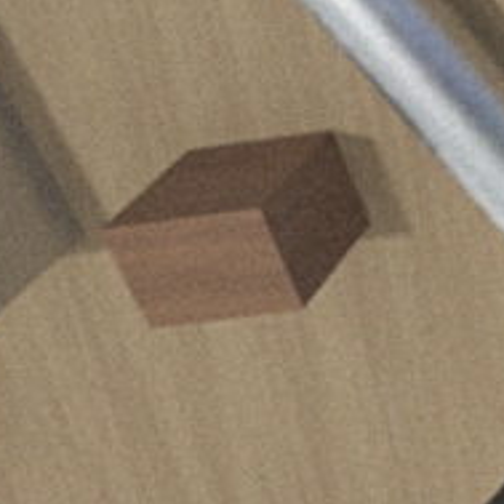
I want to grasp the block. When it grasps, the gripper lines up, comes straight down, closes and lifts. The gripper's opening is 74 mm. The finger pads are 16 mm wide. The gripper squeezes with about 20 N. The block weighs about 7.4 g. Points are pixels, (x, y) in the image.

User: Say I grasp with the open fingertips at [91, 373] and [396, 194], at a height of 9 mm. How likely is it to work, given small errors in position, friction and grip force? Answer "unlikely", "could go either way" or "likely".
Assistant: could go either way
